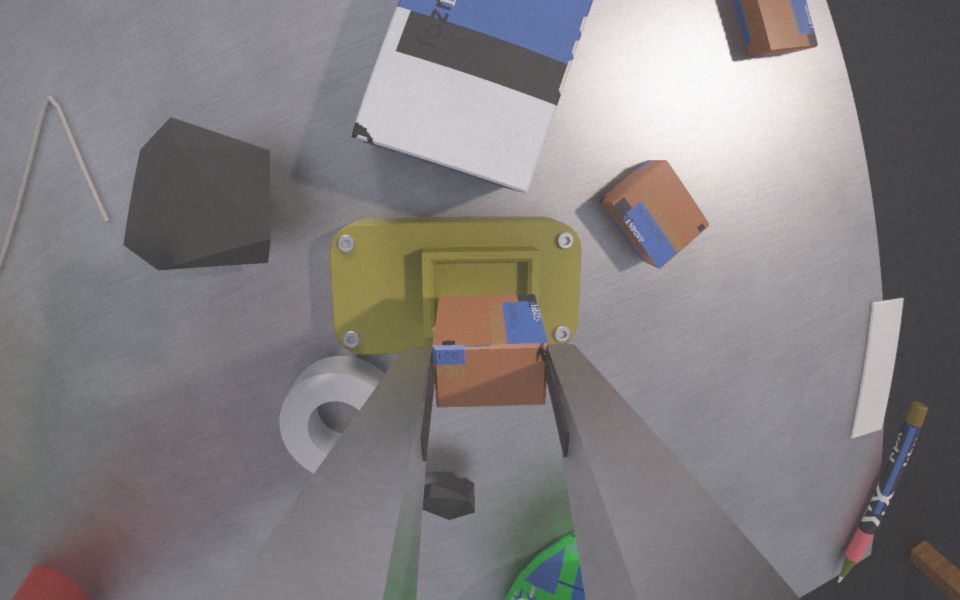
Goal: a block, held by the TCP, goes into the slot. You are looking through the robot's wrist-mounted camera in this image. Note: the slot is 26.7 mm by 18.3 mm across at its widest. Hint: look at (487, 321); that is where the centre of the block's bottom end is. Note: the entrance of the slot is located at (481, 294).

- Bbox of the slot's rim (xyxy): [433, 262, 528, 327]
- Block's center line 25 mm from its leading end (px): (490, 372)
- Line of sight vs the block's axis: 25.3 degrees
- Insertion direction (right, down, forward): [-0.09, -0.24, 0.97]
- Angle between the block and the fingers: 0.2 degrees
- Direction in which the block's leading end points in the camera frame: [-0.01, -0.39, 0.92]
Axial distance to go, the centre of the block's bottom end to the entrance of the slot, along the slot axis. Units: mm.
Hard to tell when looking along the axis: probably 15 to 31 mm. A side view would settle it.
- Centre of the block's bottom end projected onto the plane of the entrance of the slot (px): (481, 305)
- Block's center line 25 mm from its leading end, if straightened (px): (499, 354)
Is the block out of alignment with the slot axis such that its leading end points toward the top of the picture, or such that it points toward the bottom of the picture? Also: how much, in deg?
Up, 9.2 degrees
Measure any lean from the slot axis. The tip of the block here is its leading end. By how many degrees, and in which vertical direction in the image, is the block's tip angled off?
9.2° up
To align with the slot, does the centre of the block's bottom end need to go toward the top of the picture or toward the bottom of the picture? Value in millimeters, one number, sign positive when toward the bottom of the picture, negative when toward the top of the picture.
-3.0
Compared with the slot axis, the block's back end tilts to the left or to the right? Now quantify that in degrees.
Left, 4.3 degrees
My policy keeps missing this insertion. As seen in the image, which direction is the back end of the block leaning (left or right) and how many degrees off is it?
Left, 4.3 degrees
